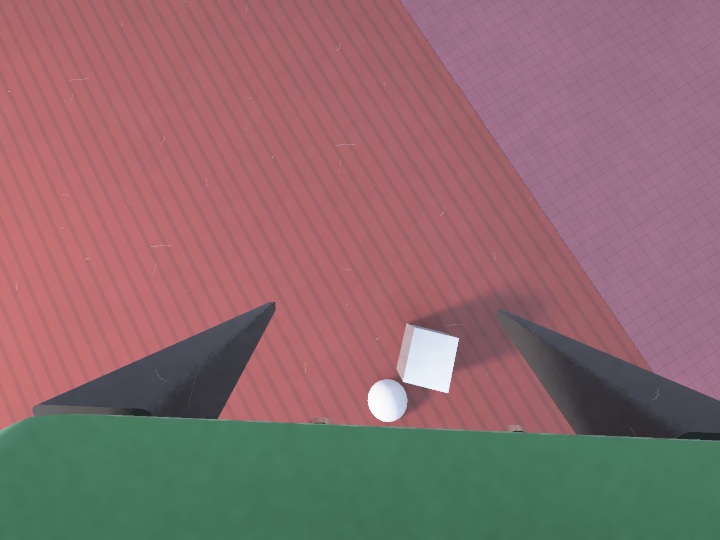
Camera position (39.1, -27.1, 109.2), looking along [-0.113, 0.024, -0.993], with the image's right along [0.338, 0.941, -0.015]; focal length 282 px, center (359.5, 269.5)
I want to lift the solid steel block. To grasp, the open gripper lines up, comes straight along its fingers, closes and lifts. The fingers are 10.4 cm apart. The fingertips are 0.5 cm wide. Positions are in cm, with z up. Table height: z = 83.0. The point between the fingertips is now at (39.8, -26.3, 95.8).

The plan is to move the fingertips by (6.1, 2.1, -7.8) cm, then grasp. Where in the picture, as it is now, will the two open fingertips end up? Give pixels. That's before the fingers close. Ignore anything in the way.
(362, 374) and (506, 380)

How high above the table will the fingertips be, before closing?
5.0 cm

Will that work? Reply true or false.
false

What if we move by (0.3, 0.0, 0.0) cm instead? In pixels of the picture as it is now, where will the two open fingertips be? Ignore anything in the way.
(276, 311) and (498, 319)

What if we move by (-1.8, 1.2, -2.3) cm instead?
(299, 267) and (485, 273)

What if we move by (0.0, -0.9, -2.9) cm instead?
(276, 310) and (458, 316)

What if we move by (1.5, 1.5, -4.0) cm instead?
(327, 319) and (499, 325)
